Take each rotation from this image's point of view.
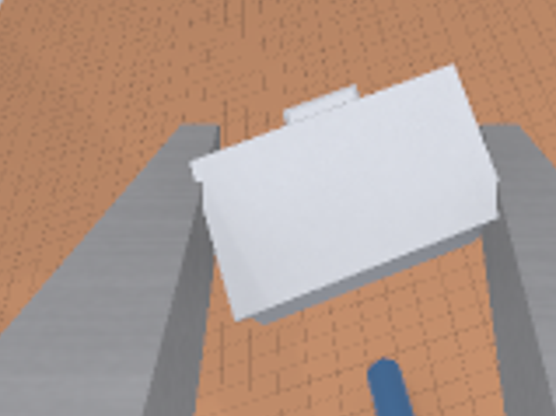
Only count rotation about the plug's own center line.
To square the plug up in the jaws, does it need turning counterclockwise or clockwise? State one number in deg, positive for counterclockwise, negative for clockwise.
-20

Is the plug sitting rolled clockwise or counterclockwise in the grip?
counterclockwise
